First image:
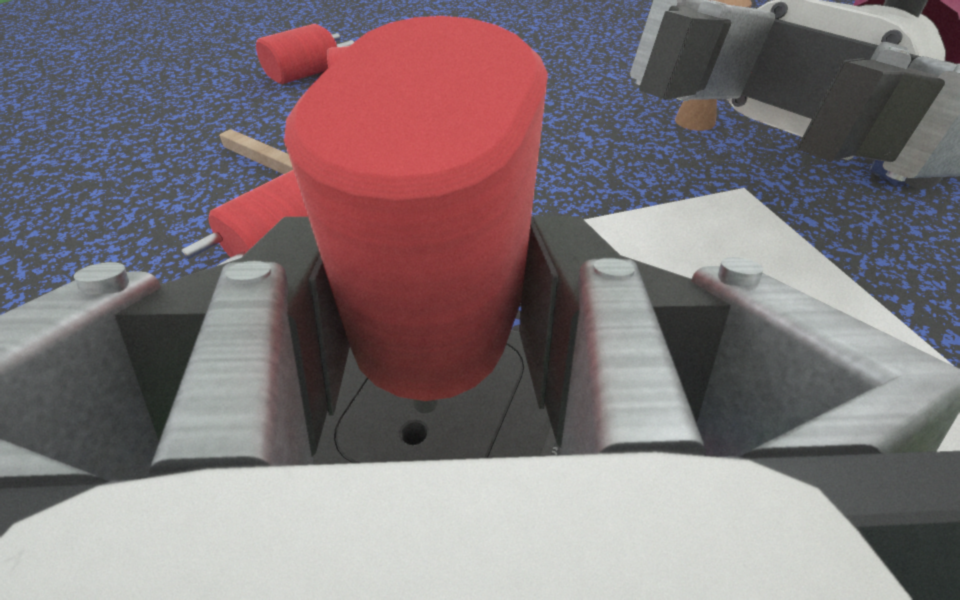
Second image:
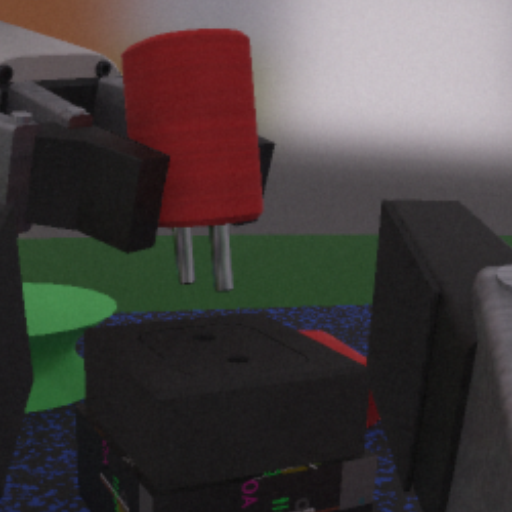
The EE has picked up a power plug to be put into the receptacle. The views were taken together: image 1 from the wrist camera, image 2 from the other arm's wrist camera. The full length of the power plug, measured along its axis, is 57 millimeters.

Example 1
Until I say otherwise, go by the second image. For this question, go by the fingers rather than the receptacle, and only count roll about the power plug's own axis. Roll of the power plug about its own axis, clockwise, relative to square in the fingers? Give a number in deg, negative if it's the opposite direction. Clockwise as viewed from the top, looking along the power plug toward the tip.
22

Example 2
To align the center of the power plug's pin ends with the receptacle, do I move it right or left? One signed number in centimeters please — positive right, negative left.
0.40

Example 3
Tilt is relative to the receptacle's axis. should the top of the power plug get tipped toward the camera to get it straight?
yes

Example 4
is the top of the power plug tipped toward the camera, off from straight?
no

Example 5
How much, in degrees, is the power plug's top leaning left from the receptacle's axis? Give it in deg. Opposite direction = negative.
7

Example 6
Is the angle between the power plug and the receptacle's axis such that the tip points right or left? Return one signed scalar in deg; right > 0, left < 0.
7

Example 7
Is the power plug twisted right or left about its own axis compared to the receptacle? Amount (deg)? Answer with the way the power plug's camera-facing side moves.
Right, 3 degrees

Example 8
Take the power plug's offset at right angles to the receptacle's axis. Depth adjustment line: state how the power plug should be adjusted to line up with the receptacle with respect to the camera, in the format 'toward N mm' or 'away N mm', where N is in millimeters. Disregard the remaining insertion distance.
away 0.6 mm

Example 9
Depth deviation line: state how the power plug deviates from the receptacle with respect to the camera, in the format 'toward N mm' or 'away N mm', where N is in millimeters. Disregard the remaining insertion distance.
toward 0.6 mm
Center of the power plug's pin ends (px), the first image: (444, 361)
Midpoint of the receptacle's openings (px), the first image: (433, 396)
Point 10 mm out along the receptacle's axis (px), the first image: (430, 366)
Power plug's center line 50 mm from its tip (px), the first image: (427, 138)
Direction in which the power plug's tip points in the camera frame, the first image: [-0.01, 0.62, 0.79]
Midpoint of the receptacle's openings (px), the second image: (220, 347)
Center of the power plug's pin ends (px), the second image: (204, 287)
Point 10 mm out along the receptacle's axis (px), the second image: (221, 306)
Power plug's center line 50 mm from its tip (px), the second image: (185, 71)
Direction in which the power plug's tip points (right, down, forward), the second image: [0.08, 0.98, 0.20]
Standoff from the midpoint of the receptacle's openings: 1.47 cm
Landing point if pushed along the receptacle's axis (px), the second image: (203, 348)
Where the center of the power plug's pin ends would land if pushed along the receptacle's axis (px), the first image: (448, 405)
